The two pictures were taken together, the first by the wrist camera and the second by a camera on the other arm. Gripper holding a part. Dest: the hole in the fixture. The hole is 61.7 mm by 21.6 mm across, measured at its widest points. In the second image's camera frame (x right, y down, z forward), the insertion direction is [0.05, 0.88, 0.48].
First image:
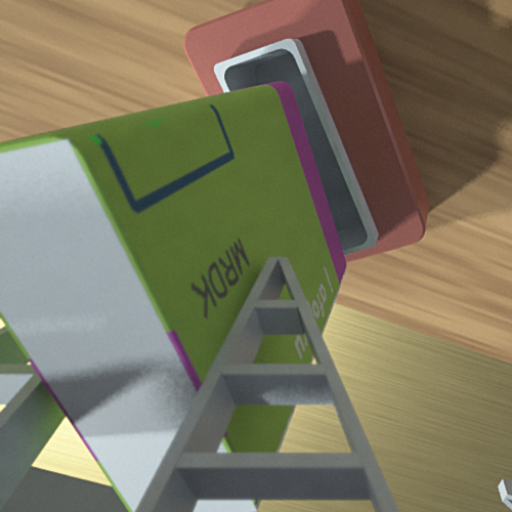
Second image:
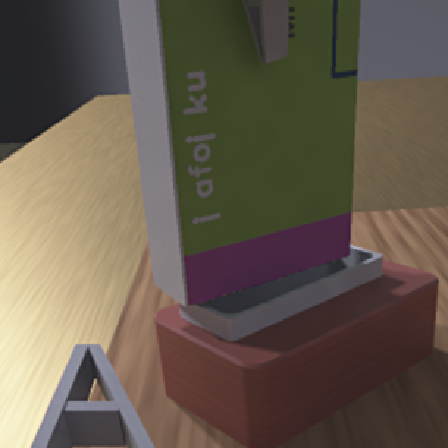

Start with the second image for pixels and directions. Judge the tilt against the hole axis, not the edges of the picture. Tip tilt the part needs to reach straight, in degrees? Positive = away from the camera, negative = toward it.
-2°
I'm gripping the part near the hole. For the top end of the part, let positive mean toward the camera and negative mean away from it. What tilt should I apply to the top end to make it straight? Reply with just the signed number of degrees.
-2
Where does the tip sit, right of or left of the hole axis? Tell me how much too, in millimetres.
8.7 mm left
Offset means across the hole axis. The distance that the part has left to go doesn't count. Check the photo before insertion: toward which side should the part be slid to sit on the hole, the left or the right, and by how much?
The right, 8.7 mm
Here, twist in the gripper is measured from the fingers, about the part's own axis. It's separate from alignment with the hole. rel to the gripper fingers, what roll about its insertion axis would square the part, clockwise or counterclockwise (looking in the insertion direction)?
clockwise
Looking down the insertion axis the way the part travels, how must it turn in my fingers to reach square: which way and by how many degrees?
Clockwise, 11 degrees
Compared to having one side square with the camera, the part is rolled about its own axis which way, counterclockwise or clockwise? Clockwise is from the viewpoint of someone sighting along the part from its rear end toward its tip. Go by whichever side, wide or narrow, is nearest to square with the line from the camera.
counterclockwise
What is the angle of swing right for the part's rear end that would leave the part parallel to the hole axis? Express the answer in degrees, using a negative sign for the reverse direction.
-2
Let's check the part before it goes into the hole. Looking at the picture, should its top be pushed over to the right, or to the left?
Left
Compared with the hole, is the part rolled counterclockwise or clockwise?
clockwise
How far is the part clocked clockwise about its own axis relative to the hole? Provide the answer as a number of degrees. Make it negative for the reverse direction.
6
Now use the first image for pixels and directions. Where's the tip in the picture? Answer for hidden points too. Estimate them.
[289, 189]
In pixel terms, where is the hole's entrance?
[300, 162]
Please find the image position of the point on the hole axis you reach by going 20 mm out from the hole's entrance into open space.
[279, 179]
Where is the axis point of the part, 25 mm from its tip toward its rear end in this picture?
[264, 214]
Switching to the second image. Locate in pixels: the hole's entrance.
[286, 274]
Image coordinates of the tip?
[257, 268]
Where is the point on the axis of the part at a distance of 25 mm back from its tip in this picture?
[254, 188]
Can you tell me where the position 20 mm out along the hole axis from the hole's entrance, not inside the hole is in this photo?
[283, 210]
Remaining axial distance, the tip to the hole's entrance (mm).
2.1 mm
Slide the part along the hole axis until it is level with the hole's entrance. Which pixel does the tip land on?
[257, 275]
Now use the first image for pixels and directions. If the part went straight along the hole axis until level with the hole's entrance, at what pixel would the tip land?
[291, 187]
